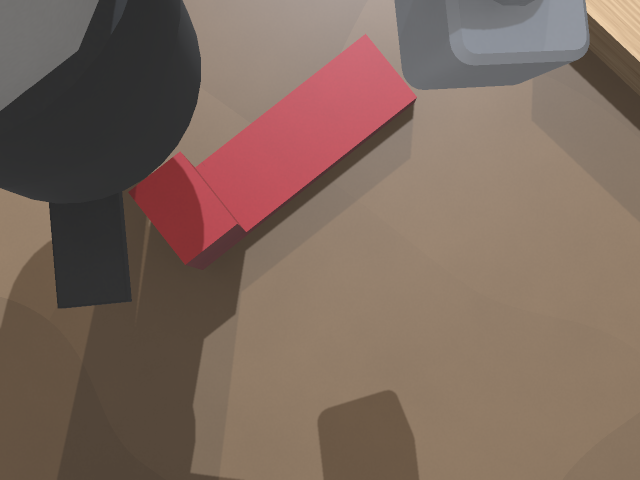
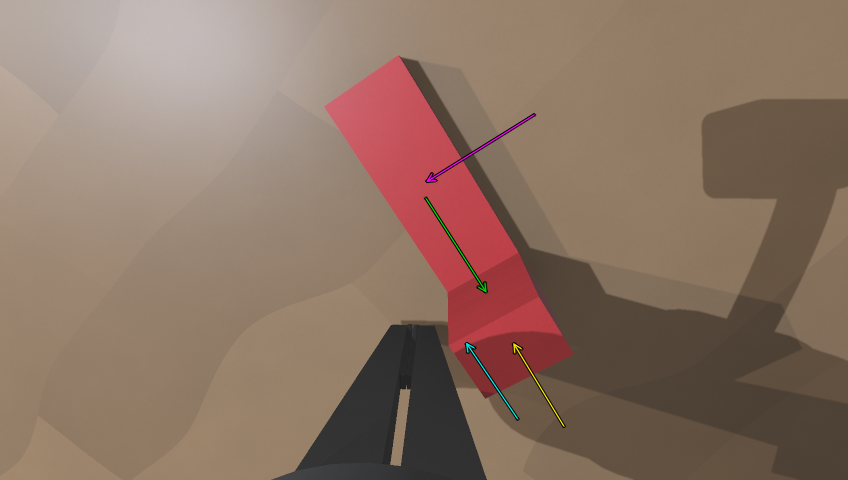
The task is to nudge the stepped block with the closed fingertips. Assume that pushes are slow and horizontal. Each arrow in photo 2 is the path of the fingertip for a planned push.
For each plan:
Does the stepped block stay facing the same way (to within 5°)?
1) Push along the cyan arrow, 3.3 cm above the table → No
